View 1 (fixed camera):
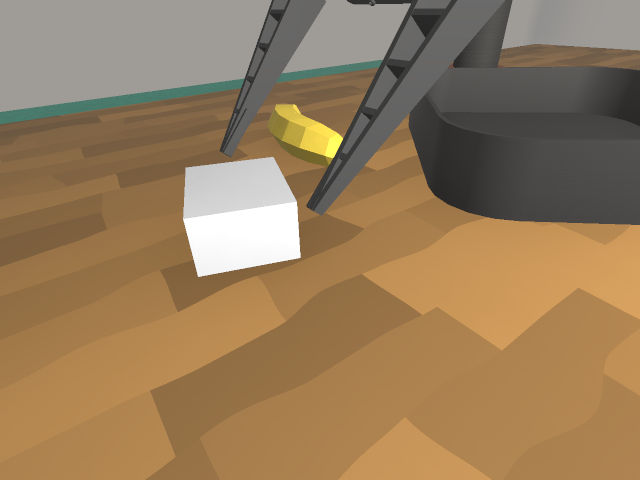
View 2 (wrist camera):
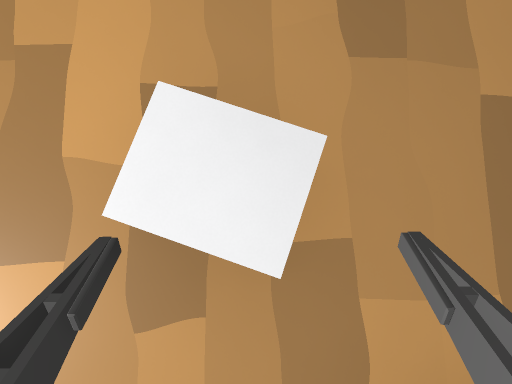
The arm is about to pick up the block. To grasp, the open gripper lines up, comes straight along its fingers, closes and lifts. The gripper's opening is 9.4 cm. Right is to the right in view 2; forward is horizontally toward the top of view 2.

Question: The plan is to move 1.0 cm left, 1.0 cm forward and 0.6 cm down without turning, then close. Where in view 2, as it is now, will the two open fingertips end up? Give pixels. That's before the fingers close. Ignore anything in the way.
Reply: (102, 215) and (363, 210)

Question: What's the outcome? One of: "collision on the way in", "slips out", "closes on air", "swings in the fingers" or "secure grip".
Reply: secure grip

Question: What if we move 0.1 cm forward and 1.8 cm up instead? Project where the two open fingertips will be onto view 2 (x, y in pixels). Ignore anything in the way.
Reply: (94, 240) and (424, 234)

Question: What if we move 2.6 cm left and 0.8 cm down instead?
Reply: (57, 244) and (317, 239)

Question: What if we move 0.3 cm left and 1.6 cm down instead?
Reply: (129, 244) and (374, 240)

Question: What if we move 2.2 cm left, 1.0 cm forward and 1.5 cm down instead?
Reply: (80, 218) and (322, 213)
